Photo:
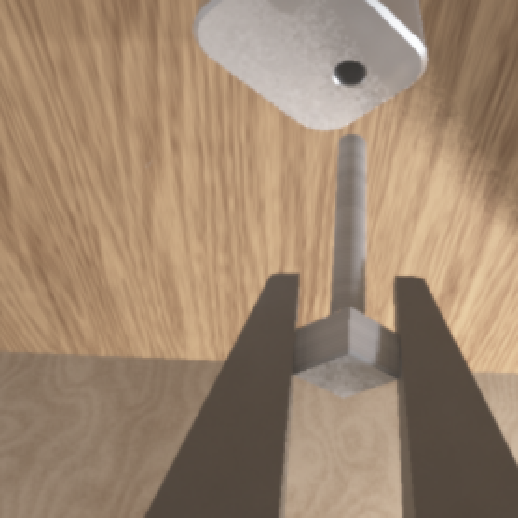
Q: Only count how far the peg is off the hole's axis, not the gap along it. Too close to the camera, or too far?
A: Too far.
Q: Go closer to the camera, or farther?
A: Closer.
